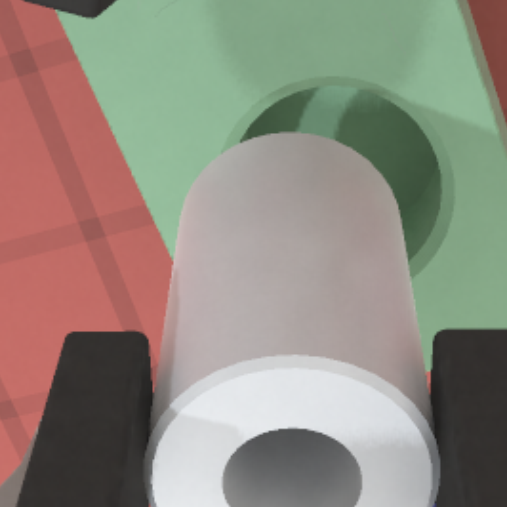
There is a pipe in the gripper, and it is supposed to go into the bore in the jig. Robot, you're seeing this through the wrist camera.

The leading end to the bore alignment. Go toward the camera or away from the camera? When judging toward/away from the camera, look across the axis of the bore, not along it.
Away

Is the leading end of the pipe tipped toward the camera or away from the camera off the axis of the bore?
Toward

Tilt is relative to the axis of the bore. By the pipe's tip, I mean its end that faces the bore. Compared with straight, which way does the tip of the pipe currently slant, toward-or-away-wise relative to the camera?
Toward the camera

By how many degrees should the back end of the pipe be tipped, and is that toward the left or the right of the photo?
6.6°, toward the left.

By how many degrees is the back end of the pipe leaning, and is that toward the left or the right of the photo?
6.6°, toward the right.
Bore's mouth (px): (333, 195)
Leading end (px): (290, 236)
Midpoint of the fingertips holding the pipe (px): (291, 393)
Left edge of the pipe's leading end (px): (180, 218)
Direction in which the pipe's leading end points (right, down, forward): [-0.01, -0.58, 0.81]
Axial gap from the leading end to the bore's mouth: 24 mm
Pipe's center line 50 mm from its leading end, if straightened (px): (244, 422)
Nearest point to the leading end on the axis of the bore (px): (322, 257)
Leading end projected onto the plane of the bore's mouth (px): (305, 176)
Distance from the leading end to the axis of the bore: 5 mm
